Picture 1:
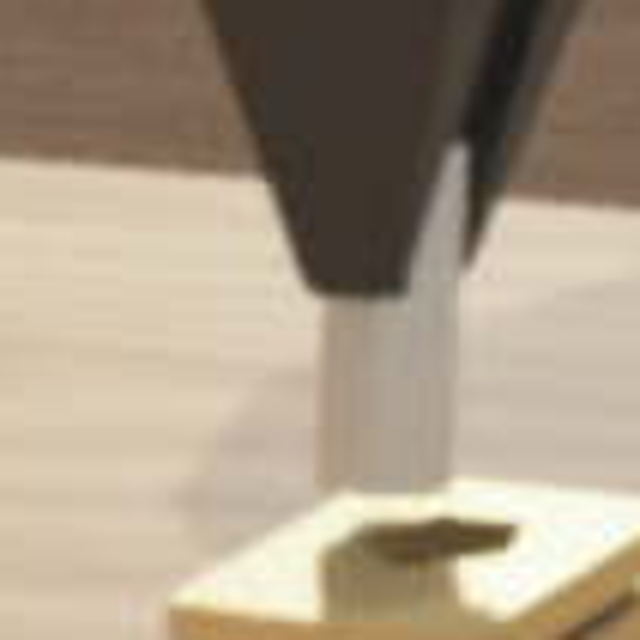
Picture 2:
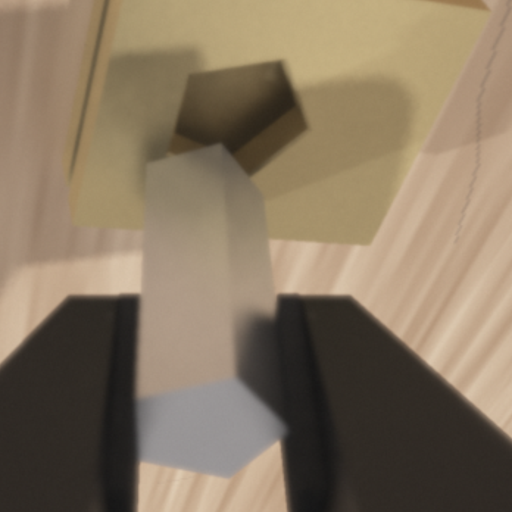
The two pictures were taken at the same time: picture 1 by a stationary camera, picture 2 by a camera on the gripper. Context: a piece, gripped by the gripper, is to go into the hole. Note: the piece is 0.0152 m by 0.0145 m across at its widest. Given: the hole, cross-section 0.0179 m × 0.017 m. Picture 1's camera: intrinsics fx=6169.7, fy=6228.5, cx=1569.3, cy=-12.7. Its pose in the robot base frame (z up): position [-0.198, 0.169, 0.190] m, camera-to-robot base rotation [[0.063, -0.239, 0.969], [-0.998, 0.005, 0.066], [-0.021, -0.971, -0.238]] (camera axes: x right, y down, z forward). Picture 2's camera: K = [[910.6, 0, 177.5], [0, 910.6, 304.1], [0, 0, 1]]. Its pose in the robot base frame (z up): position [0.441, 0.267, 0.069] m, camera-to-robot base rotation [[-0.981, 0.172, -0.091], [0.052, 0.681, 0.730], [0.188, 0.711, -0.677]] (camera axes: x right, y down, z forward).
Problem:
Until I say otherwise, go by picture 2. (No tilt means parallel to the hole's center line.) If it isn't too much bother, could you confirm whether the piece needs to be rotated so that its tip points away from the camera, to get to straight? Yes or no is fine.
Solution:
No
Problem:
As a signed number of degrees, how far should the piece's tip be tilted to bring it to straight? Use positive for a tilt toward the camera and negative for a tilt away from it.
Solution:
+6.2°
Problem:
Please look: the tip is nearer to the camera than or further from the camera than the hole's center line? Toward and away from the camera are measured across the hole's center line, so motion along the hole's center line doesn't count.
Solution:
Further
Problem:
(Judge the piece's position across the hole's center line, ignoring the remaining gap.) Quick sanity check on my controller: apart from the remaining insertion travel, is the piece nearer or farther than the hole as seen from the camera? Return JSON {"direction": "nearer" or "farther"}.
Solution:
{"direction": "farther"}
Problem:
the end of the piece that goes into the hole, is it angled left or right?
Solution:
right
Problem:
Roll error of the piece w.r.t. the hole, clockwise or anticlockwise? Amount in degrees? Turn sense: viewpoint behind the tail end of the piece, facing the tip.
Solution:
14.2 degrees anticlockwise
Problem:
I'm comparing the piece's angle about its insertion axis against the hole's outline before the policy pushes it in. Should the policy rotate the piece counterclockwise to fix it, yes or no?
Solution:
No.
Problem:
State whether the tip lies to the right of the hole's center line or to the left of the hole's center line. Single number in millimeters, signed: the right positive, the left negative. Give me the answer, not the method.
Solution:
-7.6
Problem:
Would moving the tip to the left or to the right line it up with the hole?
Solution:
Right
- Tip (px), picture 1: (390, 489)
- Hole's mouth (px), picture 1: (445, 539)
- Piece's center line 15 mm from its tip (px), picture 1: (395, 350)
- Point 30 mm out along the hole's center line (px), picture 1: (427, 267)
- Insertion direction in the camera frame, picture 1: [0.02, 0.97, 0.24]
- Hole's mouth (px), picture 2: (239, 122)
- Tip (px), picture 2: (199, 194)
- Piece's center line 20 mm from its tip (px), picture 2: (202, 305)
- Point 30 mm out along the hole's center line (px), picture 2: (309, 295)
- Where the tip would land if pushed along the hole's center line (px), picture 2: (193, 177)
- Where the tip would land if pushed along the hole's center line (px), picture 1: (392, 521)
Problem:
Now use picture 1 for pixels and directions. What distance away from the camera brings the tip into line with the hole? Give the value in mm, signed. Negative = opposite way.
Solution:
-7.7
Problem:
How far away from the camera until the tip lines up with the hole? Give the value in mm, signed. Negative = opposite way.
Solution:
-7.7
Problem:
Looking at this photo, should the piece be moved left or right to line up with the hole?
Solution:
It should be moved right.
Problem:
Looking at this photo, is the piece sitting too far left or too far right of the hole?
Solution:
It's sitting too far left.
